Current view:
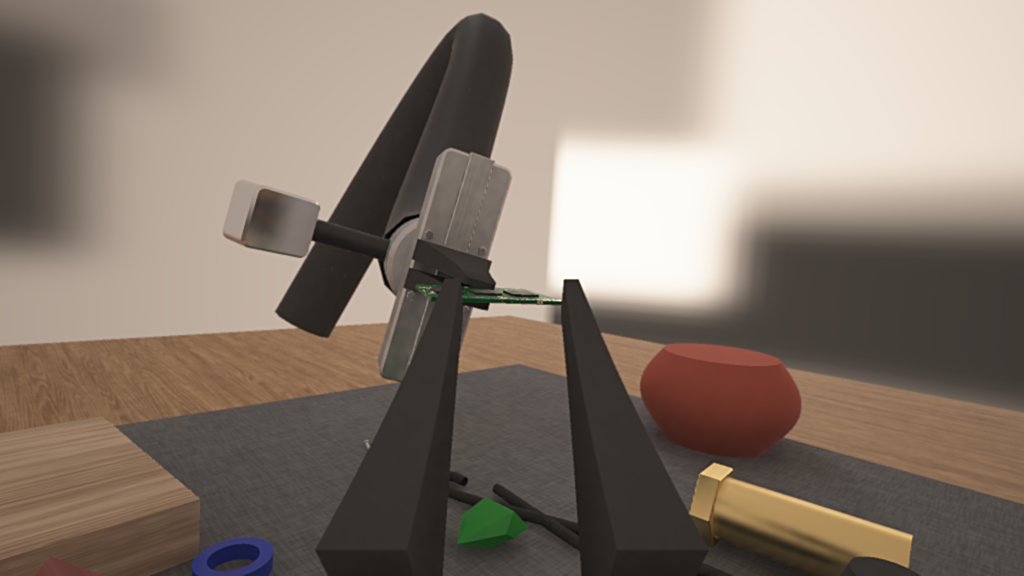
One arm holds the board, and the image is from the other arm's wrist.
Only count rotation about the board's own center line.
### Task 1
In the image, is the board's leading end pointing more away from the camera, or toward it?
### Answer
toward

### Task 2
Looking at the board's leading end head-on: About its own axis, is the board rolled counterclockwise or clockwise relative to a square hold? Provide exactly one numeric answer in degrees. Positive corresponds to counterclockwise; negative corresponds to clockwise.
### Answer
13

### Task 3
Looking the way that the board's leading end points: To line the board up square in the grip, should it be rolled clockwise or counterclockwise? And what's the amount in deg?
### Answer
counterclockwise, 13°
